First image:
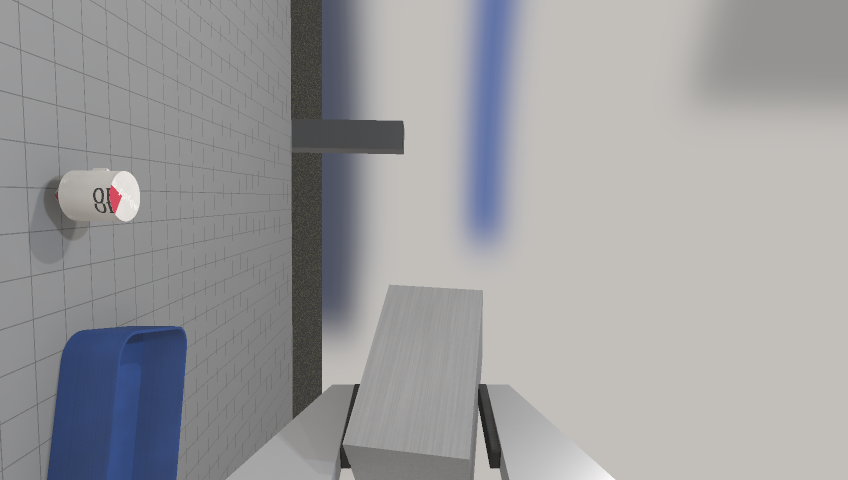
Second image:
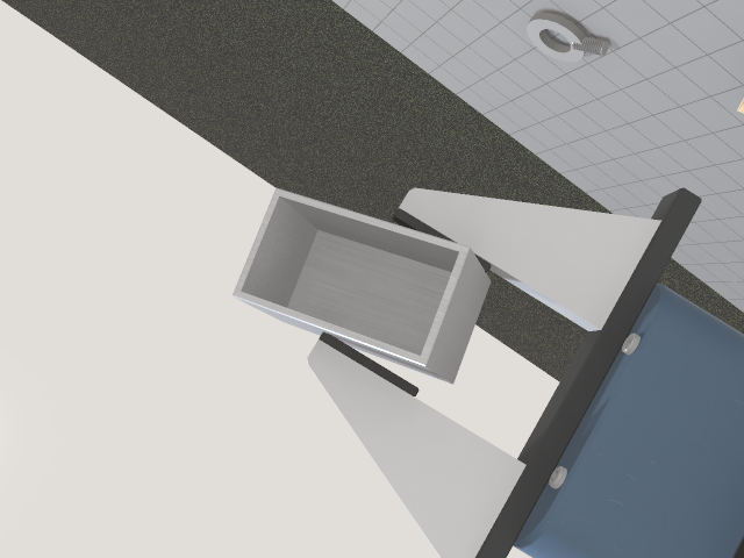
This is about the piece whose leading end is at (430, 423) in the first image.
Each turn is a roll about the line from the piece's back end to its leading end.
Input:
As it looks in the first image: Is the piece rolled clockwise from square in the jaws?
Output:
Yes
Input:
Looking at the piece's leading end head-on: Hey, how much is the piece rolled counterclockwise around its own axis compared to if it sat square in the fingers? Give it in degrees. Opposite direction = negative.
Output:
+9
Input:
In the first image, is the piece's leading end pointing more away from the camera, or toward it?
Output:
Away
